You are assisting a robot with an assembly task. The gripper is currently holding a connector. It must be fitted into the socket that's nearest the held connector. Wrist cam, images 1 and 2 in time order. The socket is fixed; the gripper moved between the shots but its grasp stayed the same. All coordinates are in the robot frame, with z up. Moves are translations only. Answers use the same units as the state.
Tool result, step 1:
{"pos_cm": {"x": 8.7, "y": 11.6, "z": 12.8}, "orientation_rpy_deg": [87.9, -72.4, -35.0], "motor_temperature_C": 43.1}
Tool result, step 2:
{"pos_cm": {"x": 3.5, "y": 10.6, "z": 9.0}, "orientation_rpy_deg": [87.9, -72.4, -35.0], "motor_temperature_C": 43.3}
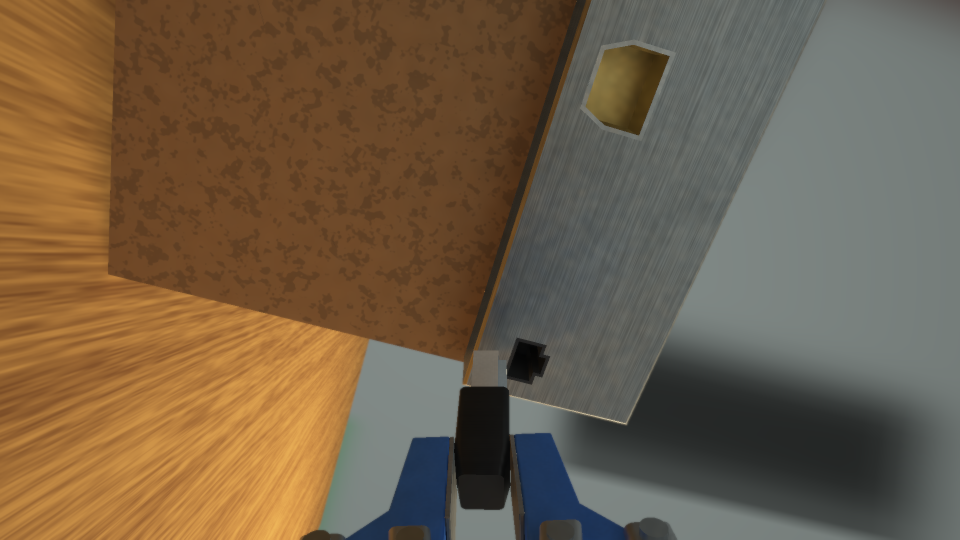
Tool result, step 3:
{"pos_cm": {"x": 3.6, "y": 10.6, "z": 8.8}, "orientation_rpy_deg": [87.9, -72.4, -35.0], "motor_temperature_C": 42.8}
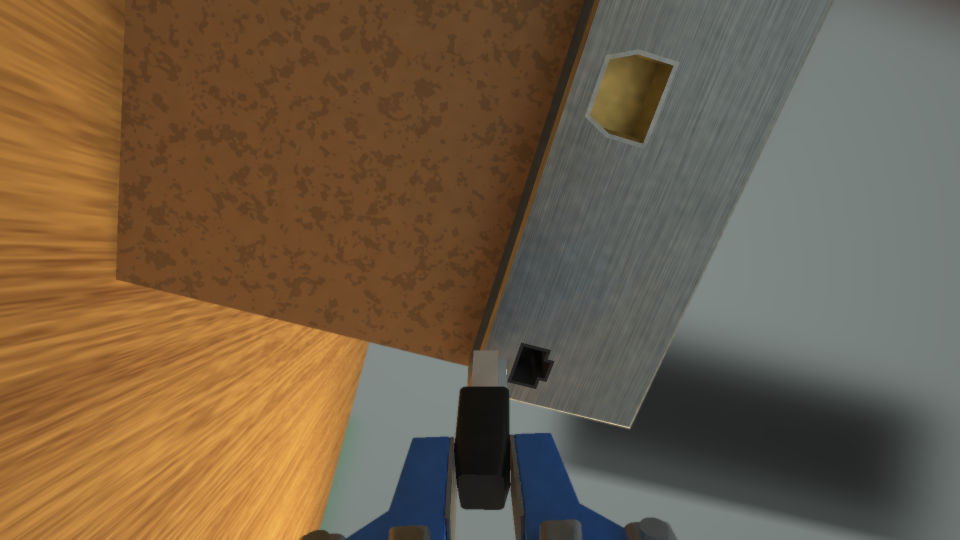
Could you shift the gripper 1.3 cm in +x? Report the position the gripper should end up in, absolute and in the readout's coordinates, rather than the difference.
{"x": 4.9, "y": 10.6, "z": 8.8}
